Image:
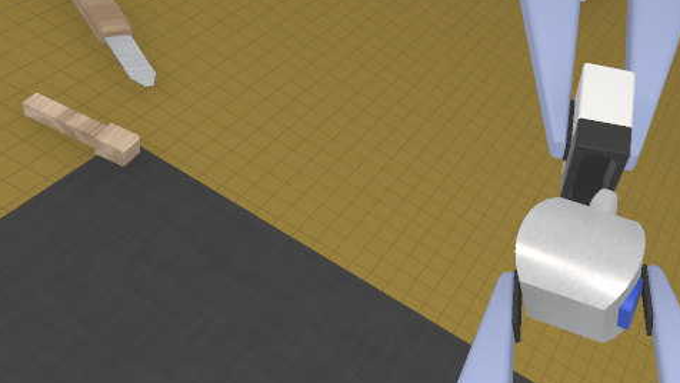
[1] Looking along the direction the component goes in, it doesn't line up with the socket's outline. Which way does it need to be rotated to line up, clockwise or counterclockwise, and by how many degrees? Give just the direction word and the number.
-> clockwise 11
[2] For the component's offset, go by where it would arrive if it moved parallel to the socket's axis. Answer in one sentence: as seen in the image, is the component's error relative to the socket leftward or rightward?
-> Its error is rightward.
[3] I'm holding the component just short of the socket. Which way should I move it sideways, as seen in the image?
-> Left.
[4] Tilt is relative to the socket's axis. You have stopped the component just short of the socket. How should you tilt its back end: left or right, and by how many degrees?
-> Right, 16°
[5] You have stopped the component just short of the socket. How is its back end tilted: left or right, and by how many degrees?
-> Left, 16°
